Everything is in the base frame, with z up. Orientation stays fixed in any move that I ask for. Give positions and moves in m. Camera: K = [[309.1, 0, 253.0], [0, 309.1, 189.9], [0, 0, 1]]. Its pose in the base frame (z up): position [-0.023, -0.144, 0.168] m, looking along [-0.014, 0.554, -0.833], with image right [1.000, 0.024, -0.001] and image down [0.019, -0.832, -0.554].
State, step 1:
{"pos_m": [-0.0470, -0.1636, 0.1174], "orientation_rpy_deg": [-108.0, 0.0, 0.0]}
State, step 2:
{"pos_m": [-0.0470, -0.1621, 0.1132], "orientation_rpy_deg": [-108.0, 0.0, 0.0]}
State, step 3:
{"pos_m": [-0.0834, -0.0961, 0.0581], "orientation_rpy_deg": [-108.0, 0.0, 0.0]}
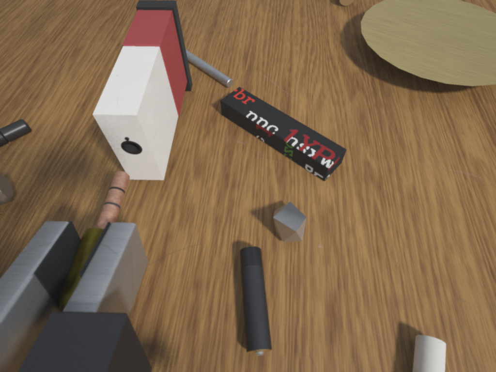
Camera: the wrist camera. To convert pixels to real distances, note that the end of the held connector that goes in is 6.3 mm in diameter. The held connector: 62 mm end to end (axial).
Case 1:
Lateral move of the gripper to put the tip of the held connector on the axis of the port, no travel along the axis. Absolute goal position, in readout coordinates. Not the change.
[-0.0834, -0.0961, 0.0579]

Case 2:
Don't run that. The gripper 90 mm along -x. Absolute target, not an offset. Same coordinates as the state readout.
[-0.1734, -0.0961, 0.0581]

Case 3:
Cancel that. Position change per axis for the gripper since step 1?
[-0.0364, 0.0675, -0.0593]
